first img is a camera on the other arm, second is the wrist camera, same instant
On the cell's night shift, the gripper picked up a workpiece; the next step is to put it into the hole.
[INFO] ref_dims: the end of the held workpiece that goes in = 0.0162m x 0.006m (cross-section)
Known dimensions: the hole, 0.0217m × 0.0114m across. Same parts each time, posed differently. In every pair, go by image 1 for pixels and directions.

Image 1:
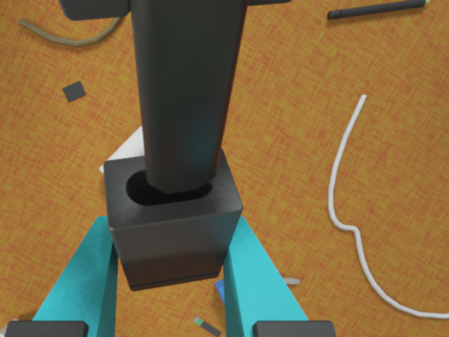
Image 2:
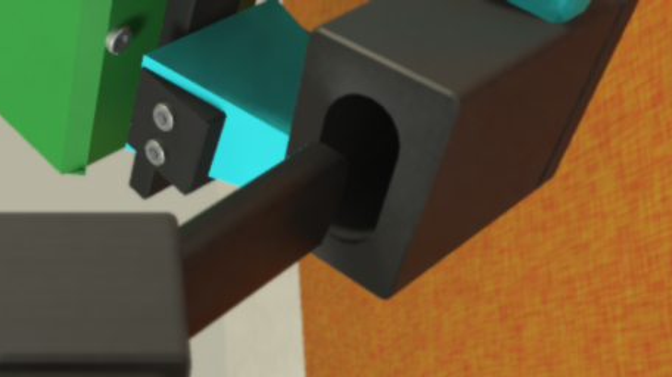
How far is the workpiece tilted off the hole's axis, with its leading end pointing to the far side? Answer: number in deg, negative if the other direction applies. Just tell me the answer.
-2

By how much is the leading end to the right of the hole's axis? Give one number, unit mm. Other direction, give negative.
2.8

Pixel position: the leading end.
x=181, y=185

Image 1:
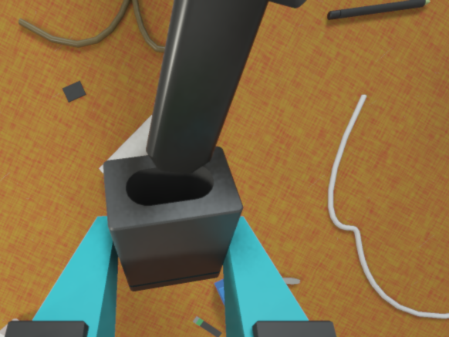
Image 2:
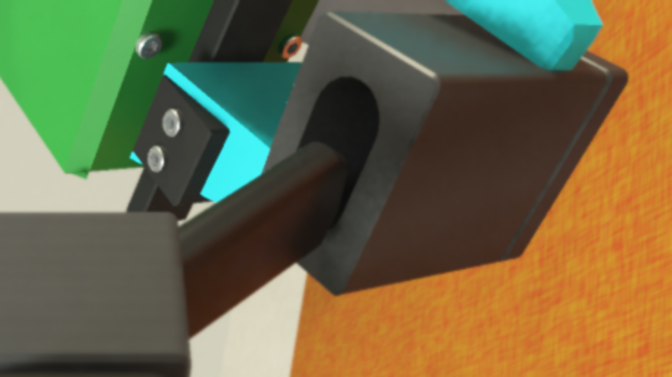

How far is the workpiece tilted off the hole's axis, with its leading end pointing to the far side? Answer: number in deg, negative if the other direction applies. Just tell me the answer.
-15

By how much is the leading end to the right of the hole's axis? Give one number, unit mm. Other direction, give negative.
1.3

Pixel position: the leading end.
x=175, y=168

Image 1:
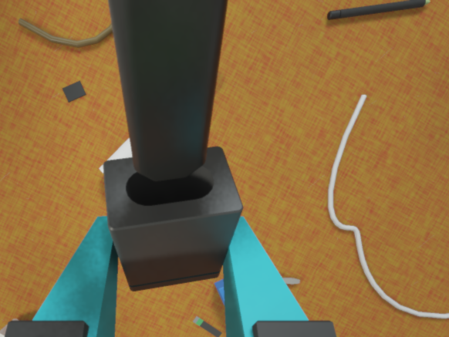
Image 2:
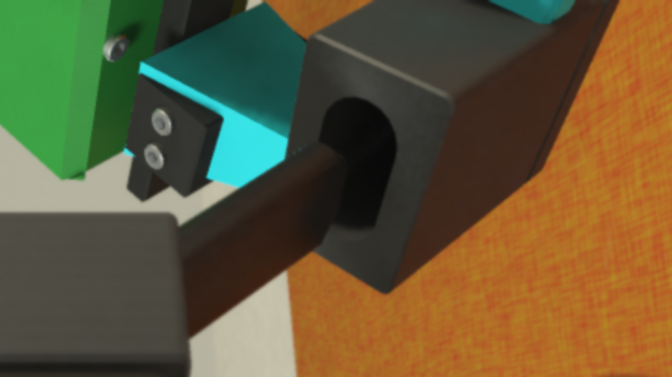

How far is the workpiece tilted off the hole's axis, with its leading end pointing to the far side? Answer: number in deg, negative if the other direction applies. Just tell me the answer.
0

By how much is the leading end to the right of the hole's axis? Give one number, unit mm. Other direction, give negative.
0.0

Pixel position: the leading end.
x=169, y=173

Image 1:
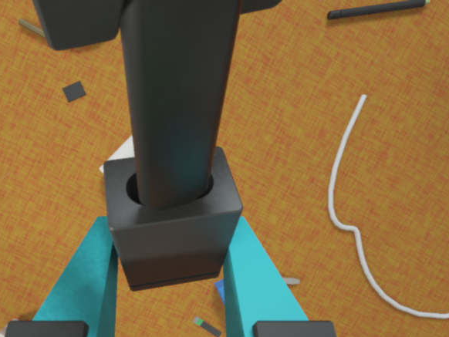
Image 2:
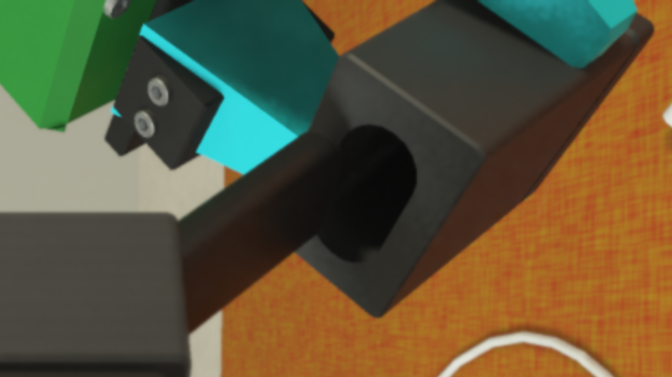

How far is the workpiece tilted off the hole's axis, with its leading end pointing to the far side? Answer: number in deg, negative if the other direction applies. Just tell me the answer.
-2

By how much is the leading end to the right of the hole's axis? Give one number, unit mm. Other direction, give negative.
0.9

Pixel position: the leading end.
x=173, y=201

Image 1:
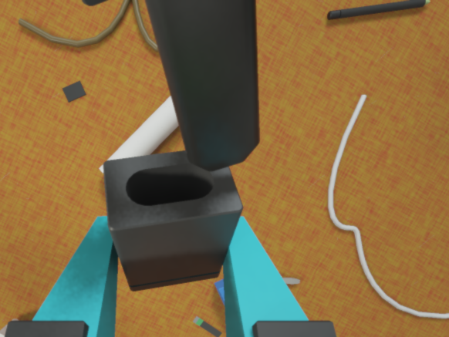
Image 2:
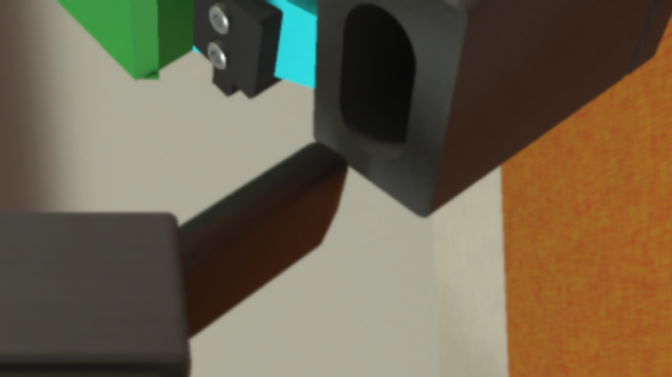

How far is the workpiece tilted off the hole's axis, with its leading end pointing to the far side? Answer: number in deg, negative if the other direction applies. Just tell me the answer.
-5

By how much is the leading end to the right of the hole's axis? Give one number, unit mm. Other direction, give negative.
12.5

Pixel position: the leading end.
x=225, y=162

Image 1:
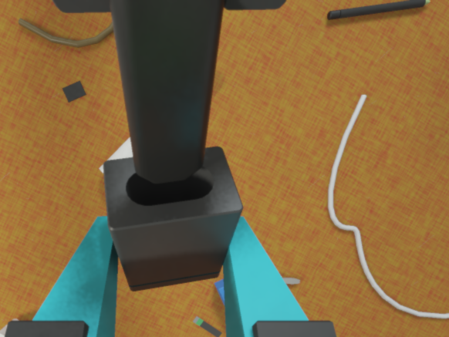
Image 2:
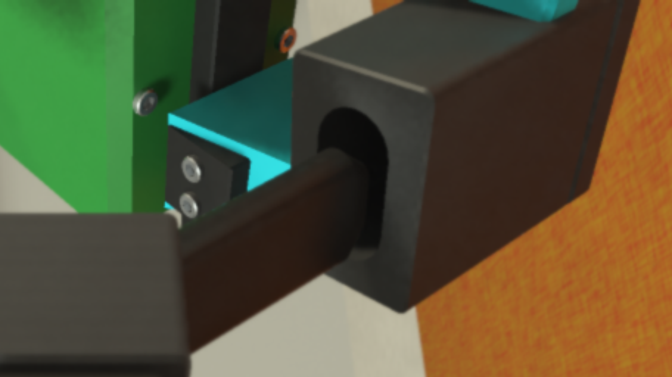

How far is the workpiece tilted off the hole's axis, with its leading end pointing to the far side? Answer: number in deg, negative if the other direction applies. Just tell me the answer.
0

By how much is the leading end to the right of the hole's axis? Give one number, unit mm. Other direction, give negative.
-0.2

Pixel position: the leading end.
x=169, y=176
